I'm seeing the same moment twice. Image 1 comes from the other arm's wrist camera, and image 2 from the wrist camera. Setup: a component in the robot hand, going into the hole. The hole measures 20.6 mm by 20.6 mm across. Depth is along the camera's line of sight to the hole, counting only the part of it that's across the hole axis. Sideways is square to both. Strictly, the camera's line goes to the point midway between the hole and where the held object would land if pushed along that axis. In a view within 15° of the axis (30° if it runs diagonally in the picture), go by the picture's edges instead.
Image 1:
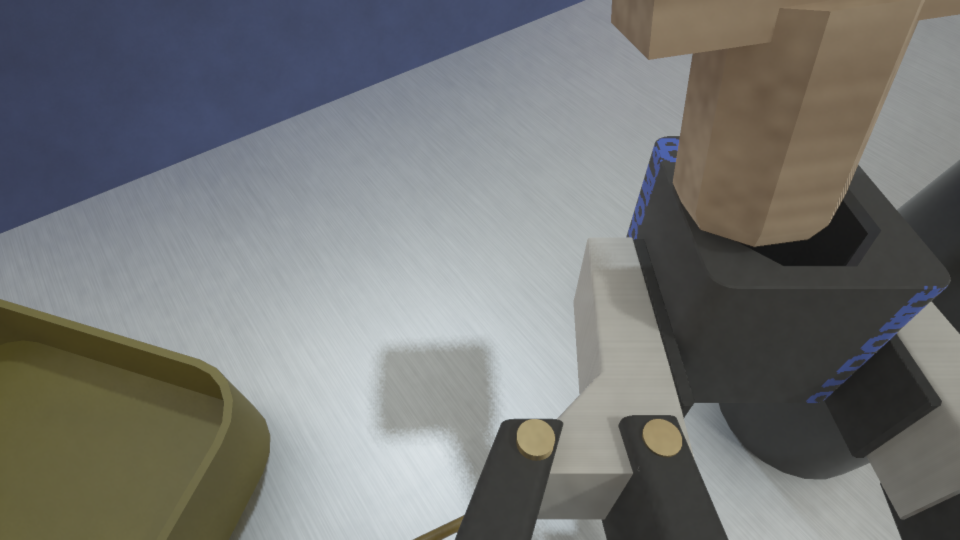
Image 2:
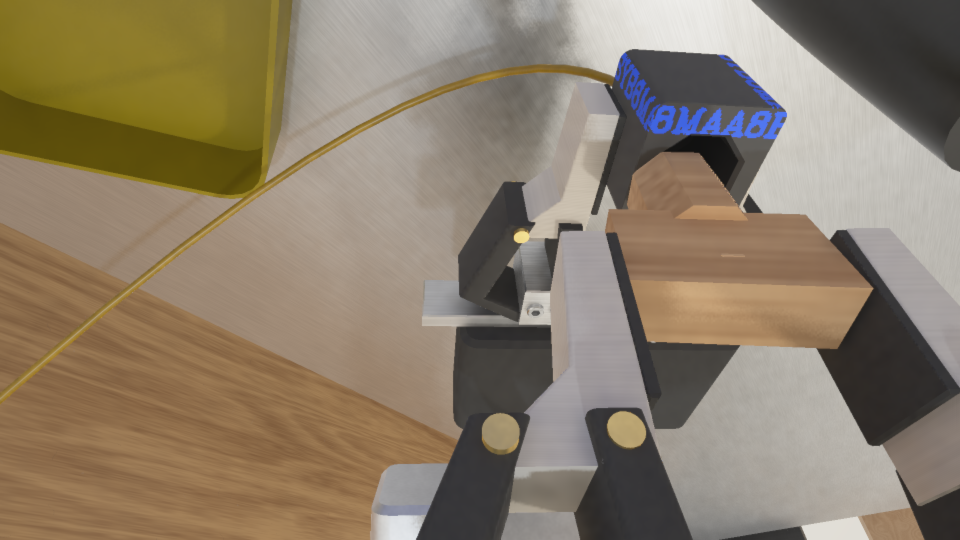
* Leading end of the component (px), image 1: (749,207)
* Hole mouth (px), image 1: (784,207)
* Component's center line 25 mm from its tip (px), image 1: (805,9)
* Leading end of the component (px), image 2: (667,184)
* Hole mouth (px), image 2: (692,176)
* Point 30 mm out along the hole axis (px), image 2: (745,260)
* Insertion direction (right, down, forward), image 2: [-0.05, -0.70, 0.72]
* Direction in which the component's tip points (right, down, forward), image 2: [0.06, -0.59, 0.80]
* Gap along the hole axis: 1.5 mm
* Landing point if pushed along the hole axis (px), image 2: (665,181)
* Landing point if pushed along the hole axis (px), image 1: (745,215)
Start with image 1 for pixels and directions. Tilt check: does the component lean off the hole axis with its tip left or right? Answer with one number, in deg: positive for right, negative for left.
10
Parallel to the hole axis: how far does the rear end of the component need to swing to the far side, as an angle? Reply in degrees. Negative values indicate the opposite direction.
-2
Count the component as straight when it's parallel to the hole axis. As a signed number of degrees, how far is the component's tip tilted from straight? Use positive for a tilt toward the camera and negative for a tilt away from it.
+2°
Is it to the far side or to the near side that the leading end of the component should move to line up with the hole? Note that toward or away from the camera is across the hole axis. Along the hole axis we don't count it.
Far side
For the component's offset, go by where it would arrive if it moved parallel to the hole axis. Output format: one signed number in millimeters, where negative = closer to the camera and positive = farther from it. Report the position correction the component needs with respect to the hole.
5.0
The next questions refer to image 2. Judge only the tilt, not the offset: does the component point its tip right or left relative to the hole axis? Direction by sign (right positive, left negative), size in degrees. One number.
0
